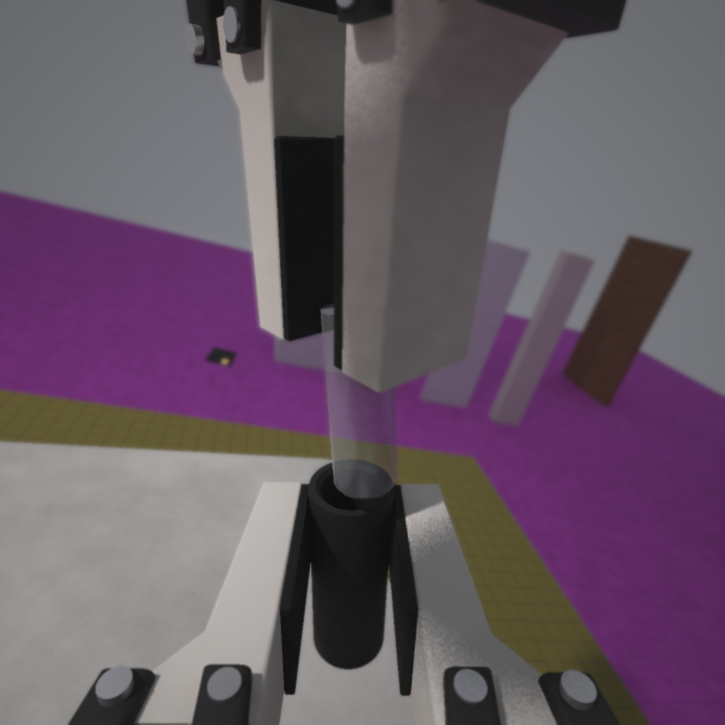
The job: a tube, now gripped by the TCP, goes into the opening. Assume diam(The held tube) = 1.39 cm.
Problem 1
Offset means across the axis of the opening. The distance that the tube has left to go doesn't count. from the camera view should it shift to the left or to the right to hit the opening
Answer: to the left
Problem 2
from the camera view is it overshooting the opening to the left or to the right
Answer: to the right
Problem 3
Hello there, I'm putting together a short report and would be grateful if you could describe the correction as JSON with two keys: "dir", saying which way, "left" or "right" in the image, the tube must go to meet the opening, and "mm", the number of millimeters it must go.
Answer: {"dir": "left", "mm": 3.2}
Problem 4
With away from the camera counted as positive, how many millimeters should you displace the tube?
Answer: 4.3 mm
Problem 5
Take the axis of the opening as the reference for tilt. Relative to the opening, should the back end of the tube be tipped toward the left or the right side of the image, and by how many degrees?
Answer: Toward the right side, 3.9 degrees
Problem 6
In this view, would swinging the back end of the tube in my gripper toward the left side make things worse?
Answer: Yes
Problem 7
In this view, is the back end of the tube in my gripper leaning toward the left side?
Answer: Yes
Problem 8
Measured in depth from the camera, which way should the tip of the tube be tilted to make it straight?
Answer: Away from the camera
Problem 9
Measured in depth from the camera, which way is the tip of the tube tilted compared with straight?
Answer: Toward the camera
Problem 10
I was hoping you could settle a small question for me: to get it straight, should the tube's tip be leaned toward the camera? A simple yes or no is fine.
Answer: No
